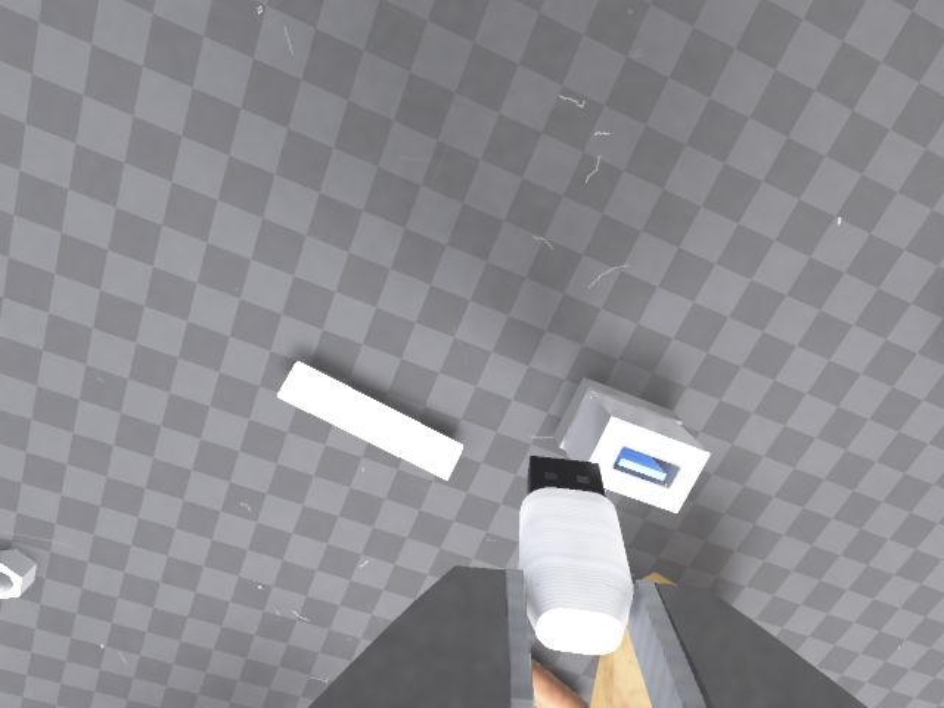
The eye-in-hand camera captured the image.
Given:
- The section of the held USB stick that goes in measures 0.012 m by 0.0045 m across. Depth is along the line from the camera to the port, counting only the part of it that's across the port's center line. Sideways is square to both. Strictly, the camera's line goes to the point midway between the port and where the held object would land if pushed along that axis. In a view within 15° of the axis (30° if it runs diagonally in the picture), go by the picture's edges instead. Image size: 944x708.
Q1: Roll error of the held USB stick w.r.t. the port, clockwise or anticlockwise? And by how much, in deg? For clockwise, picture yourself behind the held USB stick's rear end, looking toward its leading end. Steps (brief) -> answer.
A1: Across its leading end, its midline runs from (528, 465) to (597, 473)
Matched to the port, that would run from (531, 456) to (594, 481)
So it's rolled about 18° anticlockwise
=> Anticlockwise, 18°
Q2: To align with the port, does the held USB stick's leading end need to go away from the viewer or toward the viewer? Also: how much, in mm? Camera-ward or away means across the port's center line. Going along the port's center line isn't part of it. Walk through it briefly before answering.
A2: Leading end at (563, 469), port at (646, 467)
Gap along the axis ≈ 4.8 mm
Pushed straight in, it lands at (557, 456)
Its miss has a component of 54.8 px toward the viewer
Scale that way ≈ 4.8 px/mm
Offset = 54.8 / 4.8 = 11.4 mm
=> Away, 11.4 mm
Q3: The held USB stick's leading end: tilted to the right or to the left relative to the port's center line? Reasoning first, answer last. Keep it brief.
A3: Leading end at (563, 469)
30 mm back along its center line: (576, 608)
If it were straight, that would be at (618, 586)
The difference has a component of 47.6 px to the left
At about 8.08 px/mm, that's 47.6 / 8.08 = 5.9 mm
Its rear end leans asin(5.9 / 30) = 11° that way, so its leading end points to the right
=> Right
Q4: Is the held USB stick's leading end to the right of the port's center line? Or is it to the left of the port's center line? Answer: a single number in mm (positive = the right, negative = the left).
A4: -12.8
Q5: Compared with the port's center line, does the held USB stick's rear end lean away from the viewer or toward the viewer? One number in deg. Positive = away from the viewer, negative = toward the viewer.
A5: 1
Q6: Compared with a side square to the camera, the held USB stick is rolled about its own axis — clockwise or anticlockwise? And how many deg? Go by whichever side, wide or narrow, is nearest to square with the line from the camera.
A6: Clockwise, 12°
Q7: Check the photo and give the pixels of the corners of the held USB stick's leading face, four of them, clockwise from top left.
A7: (530, 454), (599, 462), (595, 483), (527, 476)
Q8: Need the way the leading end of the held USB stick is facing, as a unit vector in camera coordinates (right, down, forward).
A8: [0.10, -0.38, 0.92]
